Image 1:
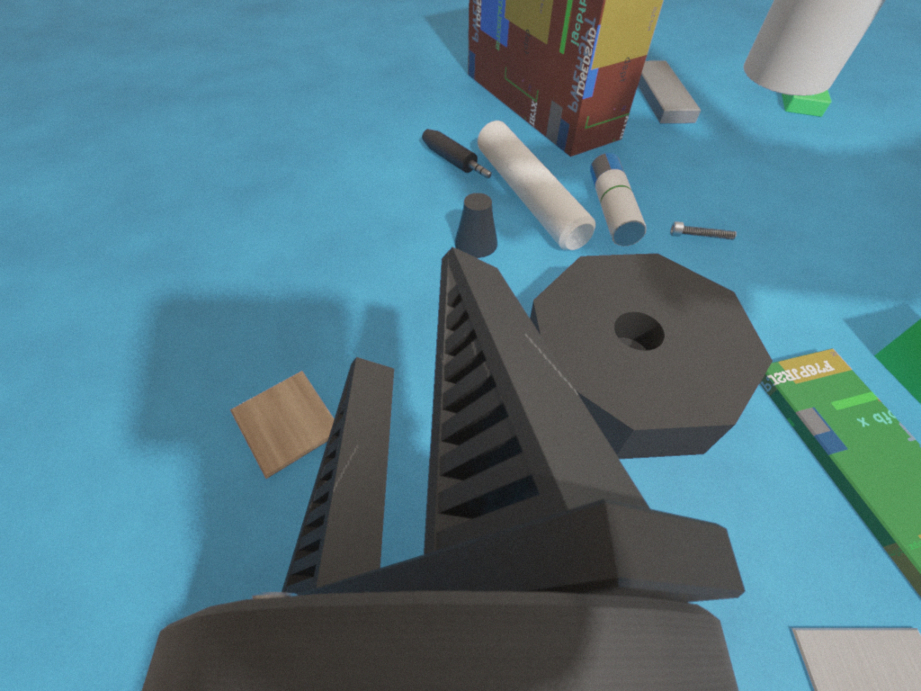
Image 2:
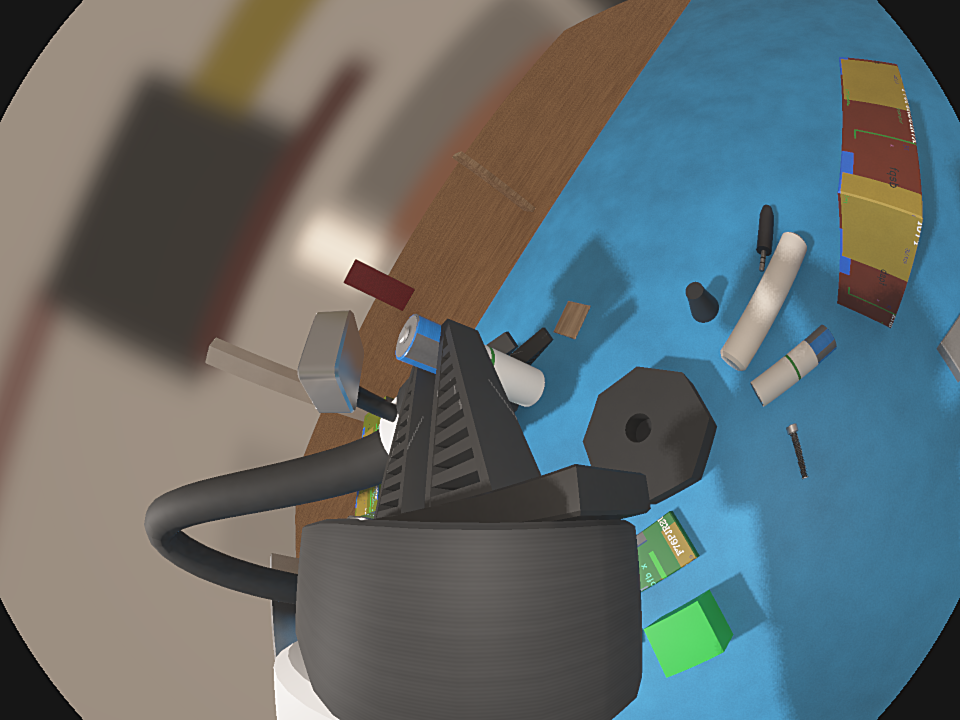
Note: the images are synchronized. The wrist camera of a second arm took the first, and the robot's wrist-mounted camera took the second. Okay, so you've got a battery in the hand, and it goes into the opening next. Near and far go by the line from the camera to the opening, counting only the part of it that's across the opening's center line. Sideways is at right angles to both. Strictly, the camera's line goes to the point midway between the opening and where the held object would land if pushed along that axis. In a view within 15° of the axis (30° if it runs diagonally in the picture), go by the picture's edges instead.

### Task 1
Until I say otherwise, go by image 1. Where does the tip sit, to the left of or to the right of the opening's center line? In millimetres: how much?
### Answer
2.5 mm right
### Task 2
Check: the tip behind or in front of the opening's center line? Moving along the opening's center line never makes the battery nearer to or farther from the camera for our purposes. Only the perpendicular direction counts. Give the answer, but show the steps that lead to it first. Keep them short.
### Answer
Image 1: tip at (785, 75), opening at (639, 330)
Image 2: tip at (531, 387), opening at (638, 427)
Let g be the gap along the axis, d the offset away from image 1's camera, and s the offset to the right in image 1
s ≈ 2.5 mm
In image 1 it looks 50.2 mm out along the axis: 0.68 g + 0.73 d - 0.01 s = 50.2
In image 2 it looks 40.5 mm out along the axis: 0.46 g - 0.84 d - 0.28 s = 40.5
Solving: g = 79.7 mm, d = -5.4 mm
So: in front
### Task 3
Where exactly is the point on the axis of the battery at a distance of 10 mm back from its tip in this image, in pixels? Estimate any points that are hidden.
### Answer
(822, 9)
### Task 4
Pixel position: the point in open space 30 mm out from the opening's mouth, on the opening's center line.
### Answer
(674, 261)
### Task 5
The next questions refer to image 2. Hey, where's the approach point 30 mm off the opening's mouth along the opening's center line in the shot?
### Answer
(611, 414)
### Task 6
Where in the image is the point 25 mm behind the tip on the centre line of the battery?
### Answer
(475, 364)
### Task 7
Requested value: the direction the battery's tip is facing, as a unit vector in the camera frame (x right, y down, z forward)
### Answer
[0.79, 0.34, 0.51]
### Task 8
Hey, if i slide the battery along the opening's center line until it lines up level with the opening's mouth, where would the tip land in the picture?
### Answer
(628, 431)
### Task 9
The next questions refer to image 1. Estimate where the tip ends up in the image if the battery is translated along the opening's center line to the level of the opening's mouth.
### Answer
(641, 345)
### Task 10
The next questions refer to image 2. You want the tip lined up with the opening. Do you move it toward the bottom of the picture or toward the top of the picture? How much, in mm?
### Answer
3.9 mm up
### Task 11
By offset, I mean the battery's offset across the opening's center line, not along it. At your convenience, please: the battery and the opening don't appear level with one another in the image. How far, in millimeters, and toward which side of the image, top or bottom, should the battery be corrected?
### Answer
Toward the top, 3.9 mm
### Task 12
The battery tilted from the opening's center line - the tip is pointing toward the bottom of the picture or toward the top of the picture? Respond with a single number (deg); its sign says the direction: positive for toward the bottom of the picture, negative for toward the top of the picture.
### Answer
-1
